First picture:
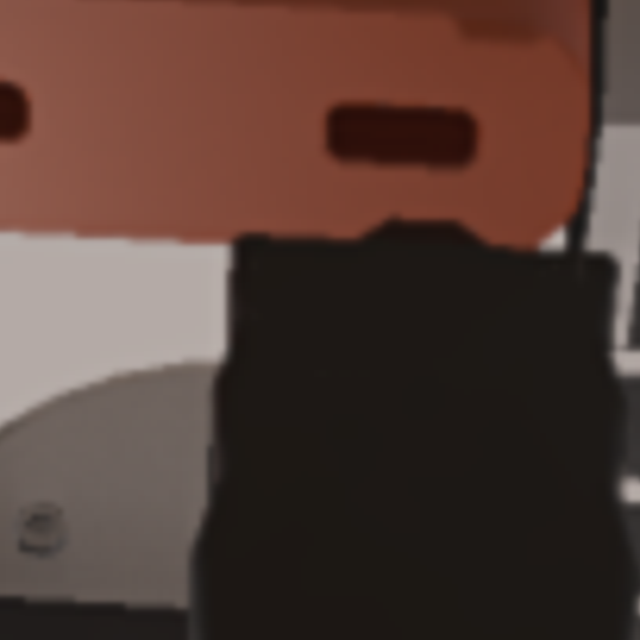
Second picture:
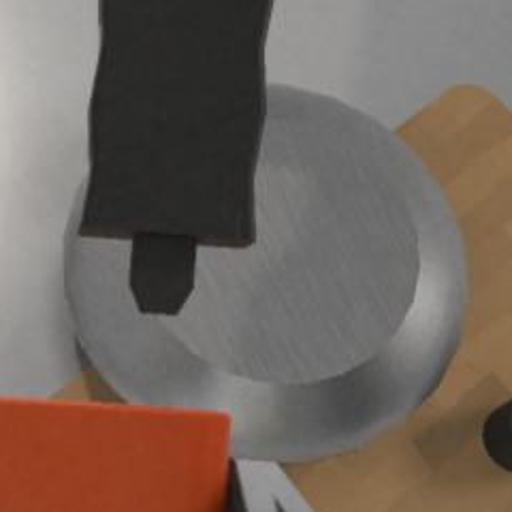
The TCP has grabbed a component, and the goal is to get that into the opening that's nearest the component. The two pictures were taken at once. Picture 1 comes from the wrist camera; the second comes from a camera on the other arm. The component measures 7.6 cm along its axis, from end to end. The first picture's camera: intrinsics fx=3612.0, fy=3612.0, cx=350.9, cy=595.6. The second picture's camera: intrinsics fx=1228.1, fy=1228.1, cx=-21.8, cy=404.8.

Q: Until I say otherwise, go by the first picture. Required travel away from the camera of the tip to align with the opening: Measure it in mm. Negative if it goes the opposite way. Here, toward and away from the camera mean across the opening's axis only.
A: 0.2
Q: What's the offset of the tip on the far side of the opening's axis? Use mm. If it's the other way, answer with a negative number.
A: -0.2
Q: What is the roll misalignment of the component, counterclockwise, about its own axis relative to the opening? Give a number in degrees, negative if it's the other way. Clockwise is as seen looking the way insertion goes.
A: 0.0
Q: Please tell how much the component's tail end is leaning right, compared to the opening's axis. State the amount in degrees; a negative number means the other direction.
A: 1.0
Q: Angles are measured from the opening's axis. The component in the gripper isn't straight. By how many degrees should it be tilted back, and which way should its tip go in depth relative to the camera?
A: 1.8°, tip toward the camera
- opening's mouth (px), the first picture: (400, 136)
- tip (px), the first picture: (423, 231)
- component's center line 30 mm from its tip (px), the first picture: (415, 520)
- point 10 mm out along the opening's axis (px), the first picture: (394, 221)
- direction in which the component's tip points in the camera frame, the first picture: [0.03, -0.54, 0.84]
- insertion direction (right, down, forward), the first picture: [0.05, -0.57, 0.82]
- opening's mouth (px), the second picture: (138, 406)
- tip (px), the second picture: (158, 314)
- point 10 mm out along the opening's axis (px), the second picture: (144, 323)
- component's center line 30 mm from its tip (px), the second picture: (179, 62)
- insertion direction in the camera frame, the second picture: [-0.06, 1.00, 0.04]
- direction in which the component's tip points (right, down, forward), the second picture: [-0.08, 1.00, 0.01]
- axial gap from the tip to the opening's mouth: 11.2 mm
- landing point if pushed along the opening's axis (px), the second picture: (152, 407)
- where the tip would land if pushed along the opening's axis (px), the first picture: (430, 136)
